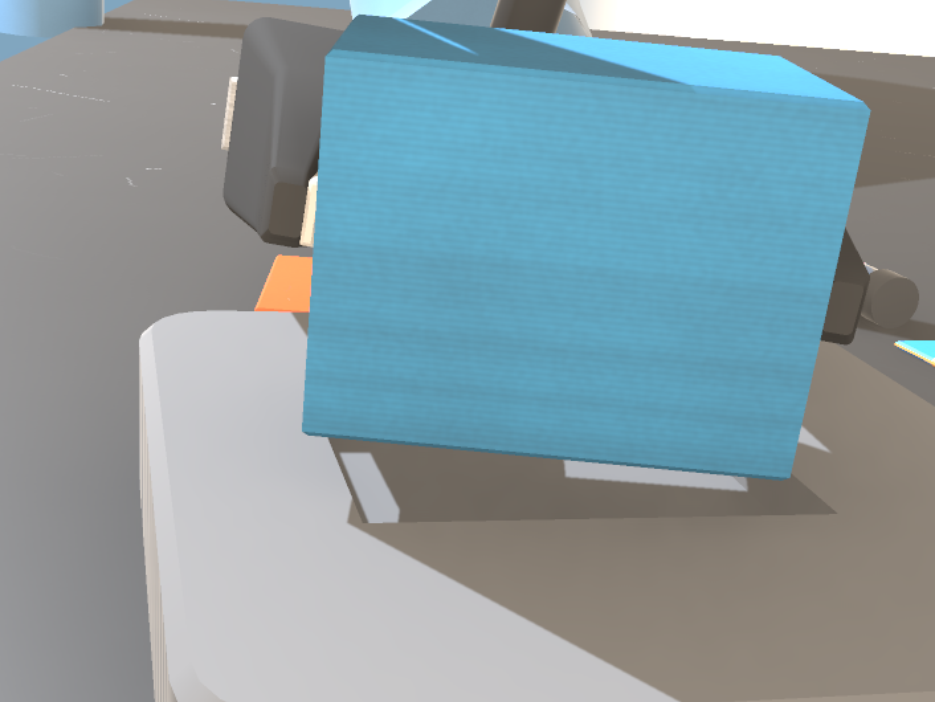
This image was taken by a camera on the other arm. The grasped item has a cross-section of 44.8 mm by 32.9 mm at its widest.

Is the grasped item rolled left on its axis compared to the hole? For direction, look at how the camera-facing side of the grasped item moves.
yes

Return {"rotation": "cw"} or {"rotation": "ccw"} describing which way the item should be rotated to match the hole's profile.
{"rotation": "ccw"}

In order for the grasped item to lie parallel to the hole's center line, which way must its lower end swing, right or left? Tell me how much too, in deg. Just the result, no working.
1° right

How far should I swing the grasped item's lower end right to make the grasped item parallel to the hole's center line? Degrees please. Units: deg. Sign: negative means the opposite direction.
1

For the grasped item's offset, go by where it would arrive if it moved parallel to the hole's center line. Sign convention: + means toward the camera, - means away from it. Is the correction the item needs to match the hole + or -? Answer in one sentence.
The correction is -.

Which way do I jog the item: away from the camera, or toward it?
away

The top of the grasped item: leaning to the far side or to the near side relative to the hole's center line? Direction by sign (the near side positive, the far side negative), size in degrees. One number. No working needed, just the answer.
1
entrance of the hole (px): (553,447)
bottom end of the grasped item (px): (536,397)
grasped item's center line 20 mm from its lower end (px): (562,204)
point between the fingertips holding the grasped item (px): (567,259)
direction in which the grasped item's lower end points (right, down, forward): [-0.09, 0.91, 0.40]
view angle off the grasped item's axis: 70°
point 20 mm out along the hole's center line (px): (577,261)
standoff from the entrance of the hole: 5.9 mm
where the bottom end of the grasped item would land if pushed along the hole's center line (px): (529,451)
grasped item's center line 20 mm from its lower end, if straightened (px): (559,203)
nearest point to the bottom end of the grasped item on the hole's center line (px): (560,394)
